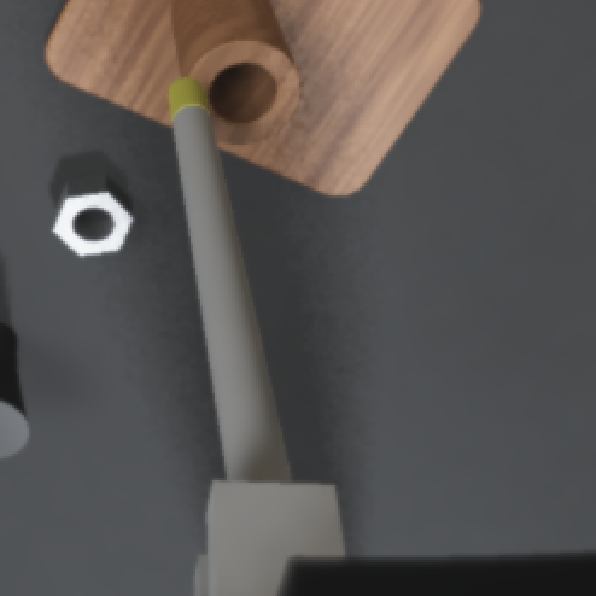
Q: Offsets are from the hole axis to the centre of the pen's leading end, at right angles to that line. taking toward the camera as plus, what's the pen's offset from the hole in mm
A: +3.9 mm
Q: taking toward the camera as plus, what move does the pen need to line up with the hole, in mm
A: -3.9 mm
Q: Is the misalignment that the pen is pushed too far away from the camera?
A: No
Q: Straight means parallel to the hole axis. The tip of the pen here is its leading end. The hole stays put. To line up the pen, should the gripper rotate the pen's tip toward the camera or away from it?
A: Rotate the tip 2° toward the camera.
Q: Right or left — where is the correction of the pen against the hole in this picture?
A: Right
